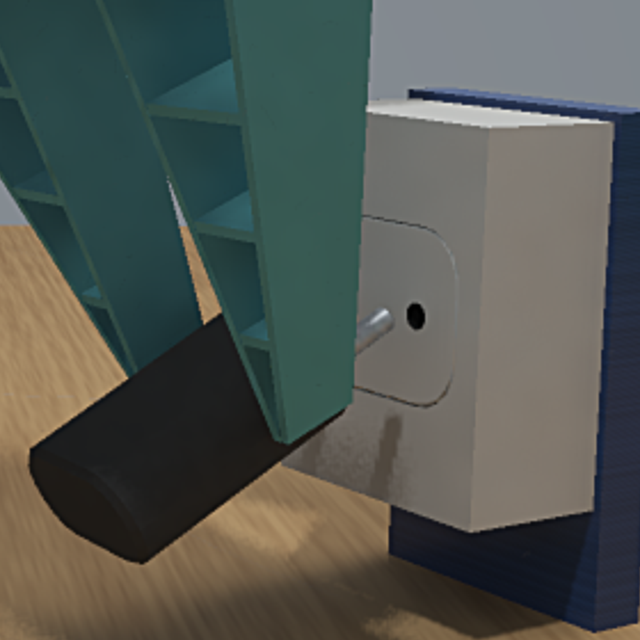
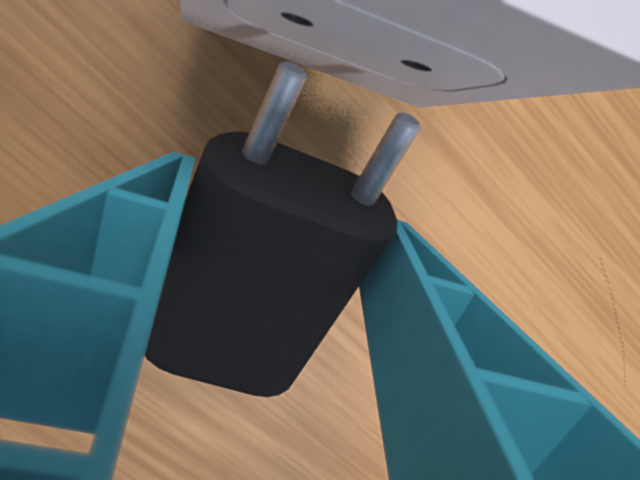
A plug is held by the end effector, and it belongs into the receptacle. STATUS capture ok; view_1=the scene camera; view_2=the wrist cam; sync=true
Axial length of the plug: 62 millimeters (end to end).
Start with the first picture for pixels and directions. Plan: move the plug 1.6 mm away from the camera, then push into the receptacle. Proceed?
Not yet. Swing the plug's back end 27.3 deg up in the image and 10.7 deg toward the camera, pivoting on its leading end. Then make that move, and push it straight in.
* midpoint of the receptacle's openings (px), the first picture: (379, 307)
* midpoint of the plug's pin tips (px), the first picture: (354, 307)
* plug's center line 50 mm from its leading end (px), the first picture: (136, 467)
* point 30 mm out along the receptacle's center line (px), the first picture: (245, 320)
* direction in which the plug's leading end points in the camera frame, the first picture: [0.78, -0.51, 0.36]
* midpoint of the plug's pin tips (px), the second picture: (354, 94)
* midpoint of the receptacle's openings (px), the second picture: (358, 43)
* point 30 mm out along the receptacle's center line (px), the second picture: (298, 238)
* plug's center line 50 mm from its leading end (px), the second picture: (237, 314)
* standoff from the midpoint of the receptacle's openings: 7.1 mm
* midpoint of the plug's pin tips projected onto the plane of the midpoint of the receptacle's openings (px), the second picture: (369, 46)
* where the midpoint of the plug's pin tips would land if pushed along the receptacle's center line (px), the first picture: (385, 304)

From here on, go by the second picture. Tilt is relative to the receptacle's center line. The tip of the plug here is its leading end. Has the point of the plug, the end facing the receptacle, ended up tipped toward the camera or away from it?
Toward the camera

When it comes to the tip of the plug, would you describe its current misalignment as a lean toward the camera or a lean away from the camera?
Toward
